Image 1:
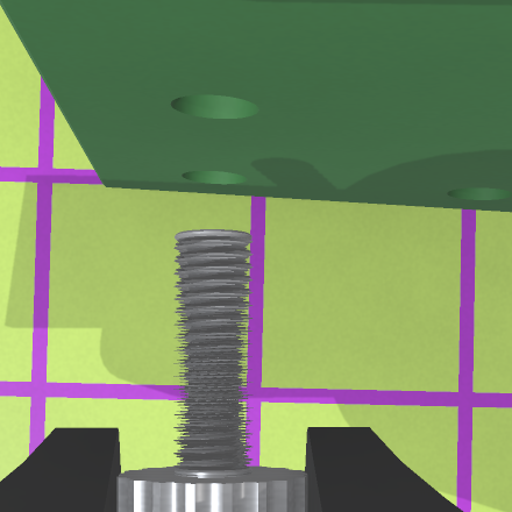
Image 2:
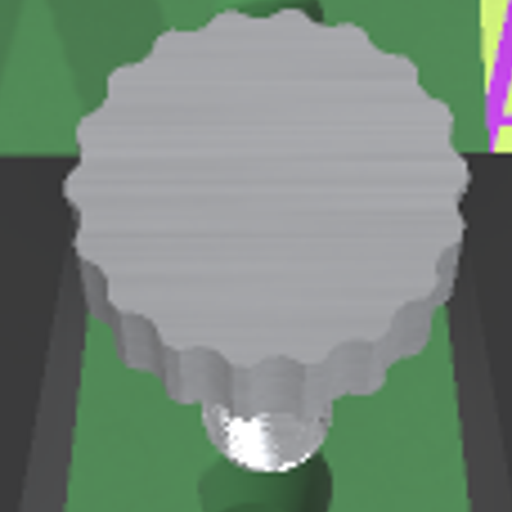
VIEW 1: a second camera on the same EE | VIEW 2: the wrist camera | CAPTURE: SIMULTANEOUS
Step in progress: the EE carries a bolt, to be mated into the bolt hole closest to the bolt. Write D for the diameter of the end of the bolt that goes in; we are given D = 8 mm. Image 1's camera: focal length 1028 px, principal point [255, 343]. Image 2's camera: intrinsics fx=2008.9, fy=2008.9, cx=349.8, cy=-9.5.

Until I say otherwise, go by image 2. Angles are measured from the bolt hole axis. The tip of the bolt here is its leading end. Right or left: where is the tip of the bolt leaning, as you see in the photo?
right
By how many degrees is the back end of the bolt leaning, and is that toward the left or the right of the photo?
3°, toward the left.
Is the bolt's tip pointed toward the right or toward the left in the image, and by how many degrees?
Toward the right, 3°
